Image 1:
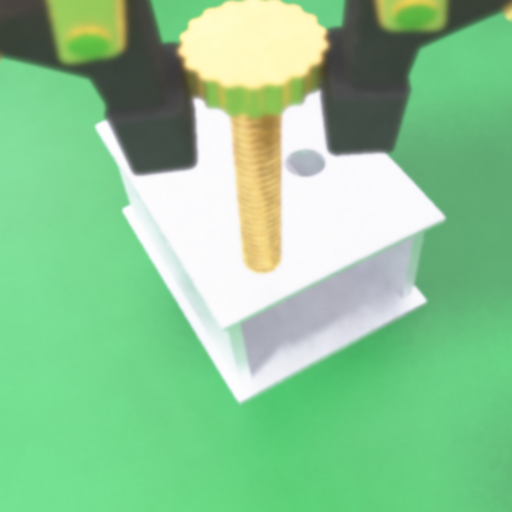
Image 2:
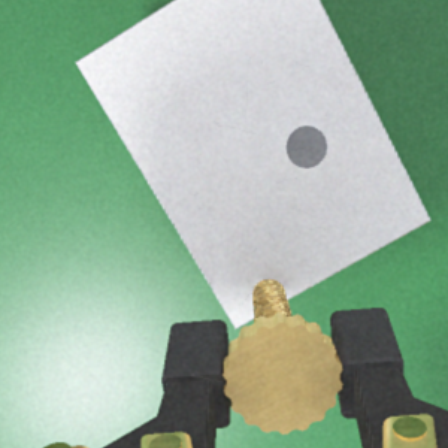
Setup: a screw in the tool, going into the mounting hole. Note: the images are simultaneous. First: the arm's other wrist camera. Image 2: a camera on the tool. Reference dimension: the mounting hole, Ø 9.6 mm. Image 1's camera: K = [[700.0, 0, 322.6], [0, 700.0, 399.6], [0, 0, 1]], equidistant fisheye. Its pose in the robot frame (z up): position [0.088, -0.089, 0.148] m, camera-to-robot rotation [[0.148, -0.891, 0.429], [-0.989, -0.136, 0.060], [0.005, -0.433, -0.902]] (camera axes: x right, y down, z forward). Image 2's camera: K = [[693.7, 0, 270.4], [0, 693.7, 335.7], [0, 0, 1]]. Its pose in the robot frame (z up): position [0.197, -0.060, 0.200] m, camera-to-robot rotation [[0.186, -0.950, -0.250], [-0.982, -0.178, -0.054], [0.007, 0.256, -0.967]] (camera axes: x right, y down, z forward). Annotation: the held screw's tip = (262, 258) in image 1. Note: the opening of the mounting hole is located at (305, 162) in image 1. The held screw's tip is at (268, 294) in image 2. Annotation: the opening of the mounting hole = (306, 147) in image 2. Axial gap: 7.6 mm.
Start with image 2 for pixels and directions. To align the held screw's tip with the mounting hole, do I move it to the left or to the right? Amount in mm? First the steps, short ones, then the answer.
Leading end at (268, 294), mounting hole at (306, 147)
Gap along the axis ≈ 7.6 mm
Pushed straight in, it lands at (268, 288)
Its miss has a component of 37.4 px to the left
Scale that way ≈ 4.23 px/mm
Offset = 37.4 / 4.23 = 8.8 mm
Answer: right, 8.8 mm

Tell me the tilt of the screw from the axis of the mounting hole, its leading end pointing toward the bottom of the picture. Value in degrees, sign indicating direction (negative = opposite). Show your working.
Leading end at (268, 294)
50 mm back along its center line: (282, 374)
If it were straight, that would be at (269, 355)
The difference has a component of 18.7 px toward the bottom of the picture
At about 5.88 px/mm, that's 18.7 / 5.88 = 3.2 mm
Its rear end leans asin(3.2 / 50) = 4° that way, so its leading end points toward the top of the picture
Answer: -4

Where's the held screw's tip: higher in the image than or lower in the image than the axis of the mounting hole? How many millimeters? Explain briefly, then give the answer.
Leading end at (268, 294), mounting hole at (306, 147)
Gap along the axis ≈ 7.6 mm
Pushed straight in, it lands at (268, 288)
Its miss has a component of 141.1 px toward the bottom of the picture
Scale that way ≈ 4.28 px/mm
Offset = 141.1 / 4.28 = 33.0 mm
Answer: lower, 33.0 mm
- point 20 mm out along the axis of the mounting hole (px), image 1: (303, 95)
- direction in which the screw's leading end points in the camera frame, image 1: [-0.05, 0.38, 0.93]
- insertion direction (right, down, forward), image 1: [0.00, 0.43, 0.90]
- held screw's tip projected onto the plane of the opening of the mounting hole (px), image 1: (264, 281)

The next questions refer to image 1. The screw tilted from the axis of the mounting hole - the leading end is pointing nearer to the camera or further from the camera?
further

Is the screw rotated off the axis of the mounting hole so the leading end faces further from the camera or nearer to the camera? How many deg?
further, 4 deg

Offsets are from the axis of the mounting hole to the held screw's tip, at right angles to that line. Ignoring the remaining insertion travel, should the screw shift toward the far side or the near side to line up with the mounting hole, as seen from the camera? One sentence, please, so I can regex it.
It should shift toward the far side.

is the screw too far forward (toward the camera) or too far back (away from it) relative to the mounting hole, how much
too far forward, 32.7 mm
